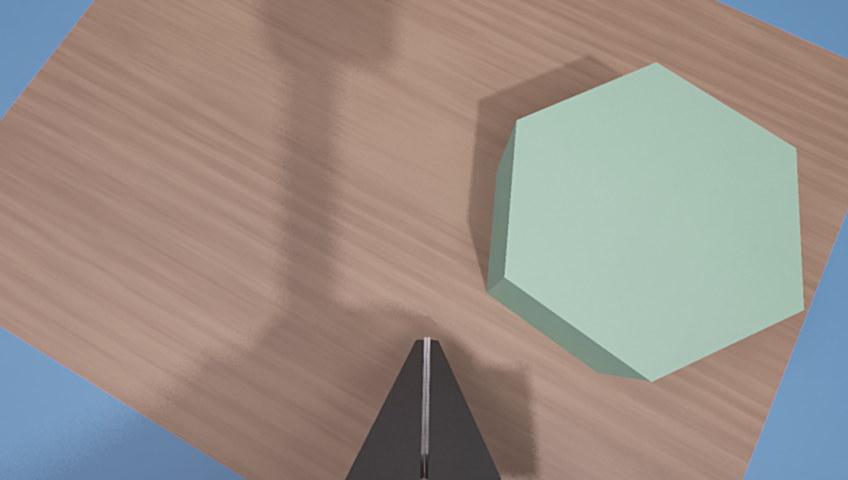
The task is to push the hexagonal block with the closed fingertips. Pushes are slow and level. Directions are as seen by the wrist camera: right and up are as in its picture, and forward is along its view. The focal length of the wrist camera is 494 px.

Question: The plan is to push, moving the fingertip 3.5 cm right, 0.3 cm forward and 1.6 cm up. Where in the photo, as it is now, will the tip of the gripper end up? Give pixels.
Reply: (547, 290)

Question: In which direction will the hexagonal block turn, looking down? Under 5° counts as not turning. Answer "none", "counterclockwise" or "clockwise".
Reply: none
